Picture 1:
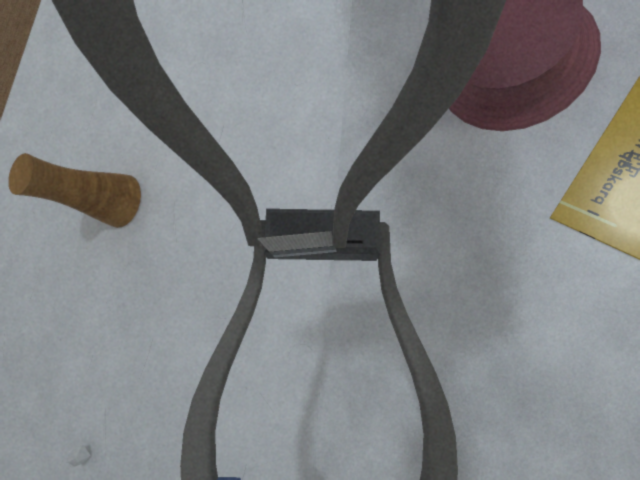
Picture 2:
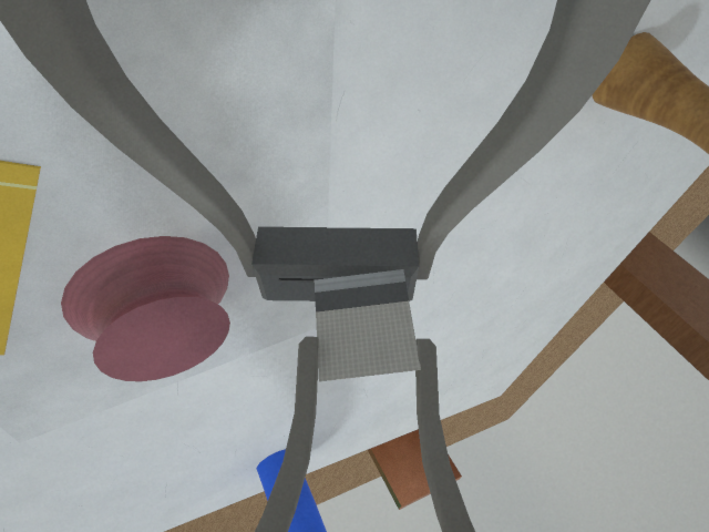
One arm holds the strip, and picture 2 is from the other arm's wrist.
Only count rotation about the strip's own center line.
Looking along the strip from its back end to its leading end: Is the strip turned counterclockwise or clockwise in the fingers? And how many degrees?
counterclockwise, 4.9°

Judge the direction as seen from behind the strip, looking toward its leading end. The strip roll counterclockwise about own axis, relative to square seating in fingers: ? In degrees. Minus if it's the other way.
4.9

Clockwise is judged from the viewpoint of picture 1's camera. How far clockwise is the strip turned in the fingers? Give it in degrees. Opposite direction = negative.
-4.9

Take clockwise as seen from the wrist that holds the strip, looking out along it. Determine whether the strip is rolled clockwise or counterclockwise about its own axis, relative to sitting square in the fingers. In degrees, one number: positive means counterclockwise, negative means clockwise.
4.9
